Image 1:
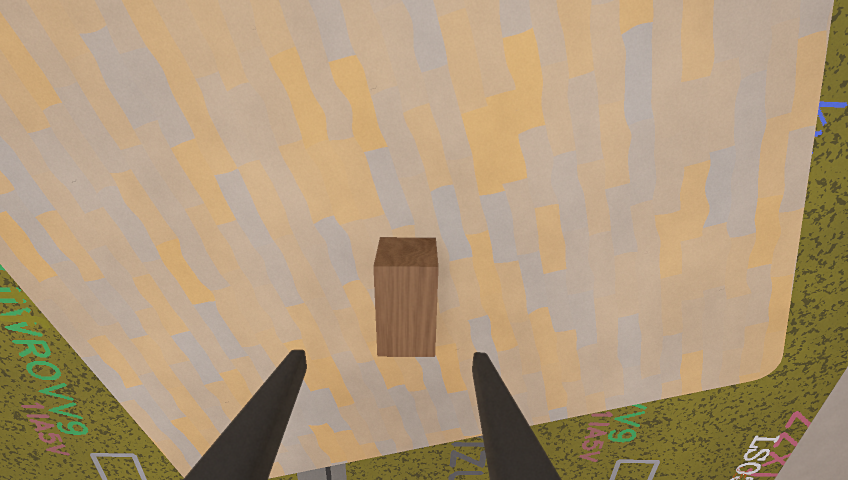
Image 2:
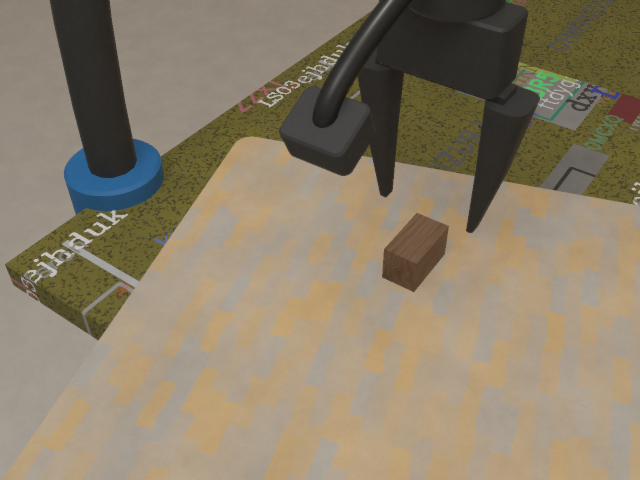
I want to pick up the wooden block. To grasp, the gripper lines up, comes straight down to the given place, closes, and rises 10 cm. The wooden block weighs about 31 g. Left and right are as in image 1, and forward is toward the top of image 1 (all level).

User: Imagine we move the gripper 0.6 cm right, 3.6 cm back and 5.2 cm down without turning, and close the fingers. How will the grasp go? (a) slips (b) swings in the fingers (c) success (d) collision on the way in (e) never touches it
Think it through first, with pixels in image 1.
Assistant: Open fingertips: [348, 345] and [468, 347]
Their height above the table: 1.0 cm
Way in: clear.
Between the pads: nothing. They close 0.5 cm to the side of it.
Answer: e

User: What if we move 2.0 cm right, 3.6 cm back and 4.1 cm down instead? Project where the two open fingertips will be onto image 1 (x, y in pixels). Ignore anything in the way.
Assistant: [371, 357] and [496, 359]

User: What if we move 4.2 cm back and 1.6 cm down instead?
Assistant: [325, 401] and [464, 403]

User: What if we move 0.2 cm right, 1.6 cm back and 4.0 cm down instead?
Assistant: [333, 329] and [465, 331]

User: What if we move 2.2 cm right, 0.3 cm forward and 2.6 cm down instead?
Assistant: [366, 316] and [512, 319]

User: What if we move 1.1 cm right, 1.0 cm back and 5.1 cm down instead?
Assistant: [353, 308] and [480, 310]

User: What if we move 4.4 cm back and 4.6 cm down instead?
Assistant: [337, 362] and [458, 363]
